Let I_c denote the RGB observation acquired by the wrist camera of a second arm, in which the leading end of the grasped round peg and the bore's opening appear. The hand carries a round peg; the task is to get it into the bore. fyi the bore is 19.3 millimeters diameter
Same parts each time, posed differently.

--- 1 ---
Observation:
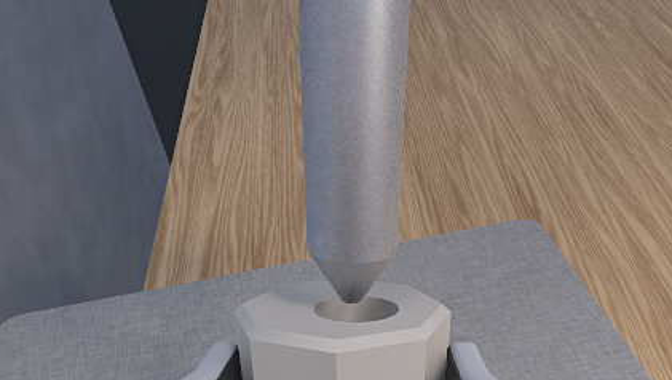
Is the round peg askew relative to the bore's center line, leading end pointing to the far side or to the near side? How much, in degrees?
far side, 5.1 degrees

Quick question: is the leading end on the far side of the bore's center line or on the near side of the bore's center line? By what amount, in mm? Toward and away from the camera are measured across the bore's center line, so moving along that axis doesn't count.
near side, 1.9 mm
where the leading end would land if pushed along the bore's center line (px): [351, 310]
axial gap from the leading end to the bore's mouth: 2.6 mm

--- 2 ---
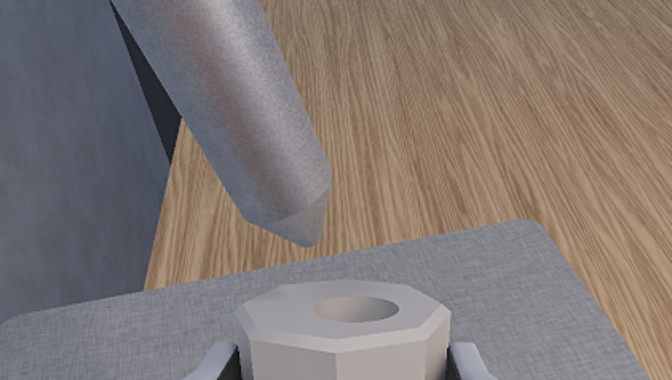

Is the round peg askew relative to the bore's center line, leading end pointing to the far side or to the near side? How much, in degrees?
far side, 22.6 degrees

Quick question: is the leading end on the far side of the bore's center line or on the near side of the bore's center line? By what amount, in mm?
near side, 5.3 mm
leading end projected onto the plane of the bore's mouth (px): [314, 316]
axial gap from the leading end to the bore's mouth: 16.0 mm

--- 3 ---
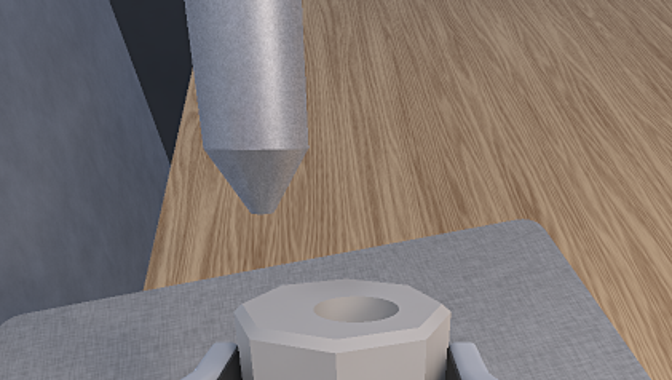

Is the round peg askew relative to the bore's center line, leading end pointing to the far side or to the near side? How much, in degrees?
0.0 degrees

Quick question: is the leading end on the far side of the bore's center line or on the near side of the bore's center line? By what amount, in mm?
near side, 7.4 mm
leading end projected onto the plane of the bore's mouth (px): [271, 322]
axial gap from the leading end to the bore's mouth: 21.9 mm

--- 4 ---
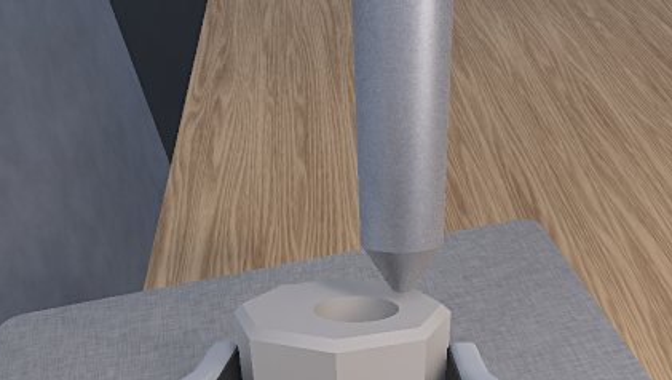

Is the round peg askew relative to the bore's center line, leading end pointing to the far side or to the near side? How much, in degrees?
far side, 3.2 degrees

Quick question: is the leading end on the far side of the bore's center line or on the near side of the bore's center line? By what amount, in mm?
far side, 7.5 mm
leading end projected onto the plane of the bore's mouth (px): [401, 299]
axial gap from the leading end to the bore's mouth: 2.3 mm

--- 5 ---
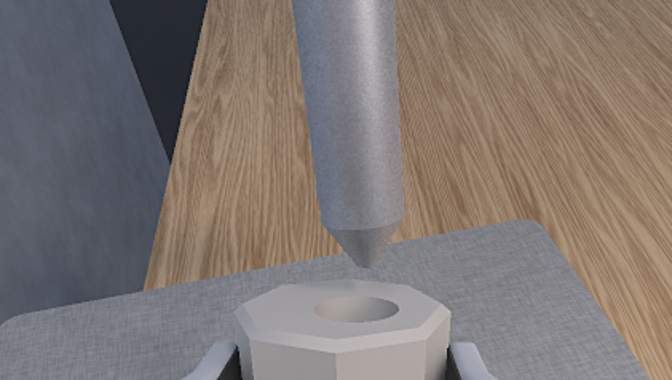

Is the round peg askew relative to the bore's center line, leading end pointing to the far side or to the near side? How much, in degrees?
far side, 7.6 degrees

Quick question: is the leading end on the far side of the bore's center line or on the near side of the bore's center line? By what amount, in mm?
far side, 9.6 mm
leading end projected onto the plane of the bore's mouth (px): [367, 296]
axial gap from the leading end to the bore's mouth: 7.6 mm

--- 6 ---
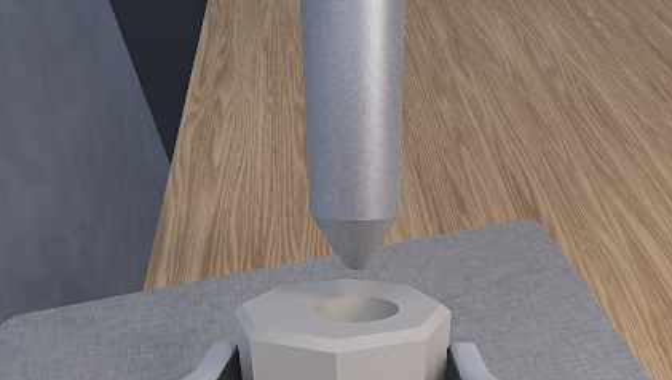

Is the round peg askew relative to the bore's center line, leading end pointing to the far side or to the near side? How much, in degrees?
0.0 degrees

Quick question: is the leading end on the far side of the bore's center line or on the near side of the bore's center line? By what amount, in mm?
0.0 mm
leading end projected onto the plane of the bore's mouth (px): [356, 308]
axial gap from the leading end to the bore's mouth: 9.3 mm

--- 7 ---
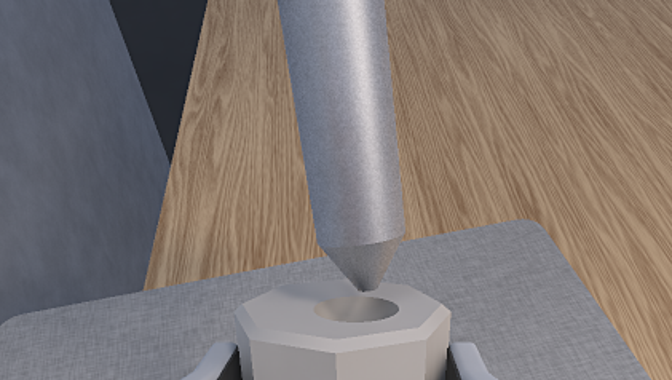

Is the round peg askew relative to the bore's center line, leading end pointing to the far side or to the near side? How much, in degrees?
near side, 0.3 degrees

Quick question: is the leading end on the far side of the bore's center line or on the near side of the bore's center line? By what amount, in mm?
near side, 1.0 mm
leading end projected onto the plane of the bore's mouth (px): [367, 309]
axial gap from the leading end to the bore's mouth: 4.8 mm

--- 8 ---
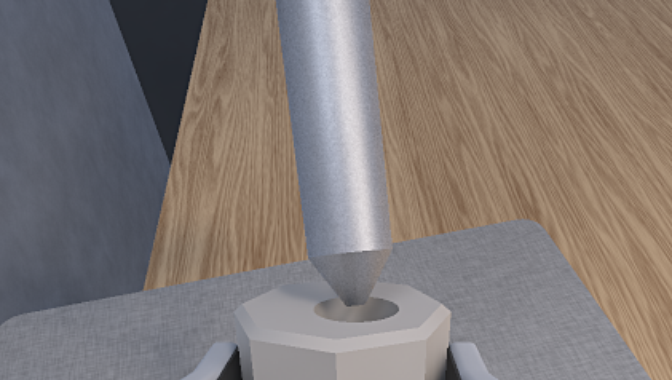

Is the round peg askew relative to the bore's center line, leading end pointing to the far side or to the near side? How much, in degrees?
near side, 13.8 degrees

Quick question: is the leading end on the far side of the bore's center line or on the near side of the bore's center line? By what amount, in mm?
far side, 0.2 mm
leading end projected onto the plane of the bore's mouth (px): [355, 308]
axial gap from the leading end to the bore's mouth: 0.7 mm
